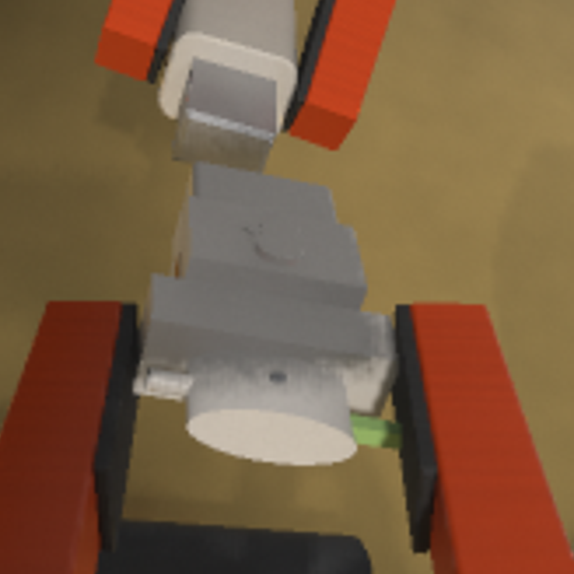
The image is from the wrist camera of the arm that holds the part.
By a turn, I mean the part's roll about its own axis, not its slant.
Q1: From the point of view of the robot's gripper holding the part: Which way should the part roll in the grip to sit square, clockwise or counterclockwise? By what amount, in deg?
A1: 14° counterclockwise
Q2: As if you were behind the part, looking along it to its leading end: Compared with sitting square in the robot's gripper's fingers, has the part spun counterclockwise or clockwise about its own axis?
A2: Clockwise
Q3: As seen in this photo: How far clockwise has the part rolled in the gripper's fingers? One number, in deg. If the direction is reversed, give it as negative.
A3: 14
